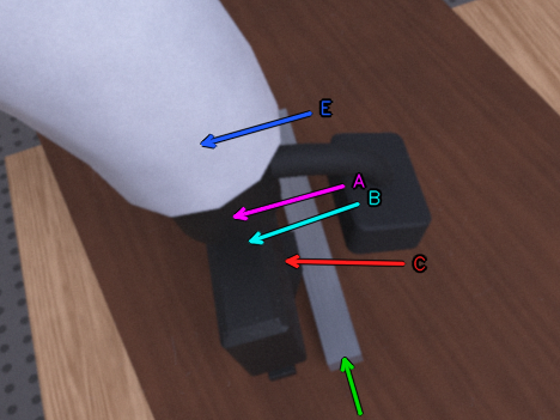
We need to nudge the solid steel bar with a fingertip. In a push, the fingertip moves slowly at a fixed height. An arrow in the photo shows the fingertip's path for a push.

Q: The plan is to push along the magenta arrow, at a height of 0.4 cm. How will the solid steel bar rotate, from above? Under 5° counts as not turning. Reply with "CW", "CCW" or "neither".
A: CCW
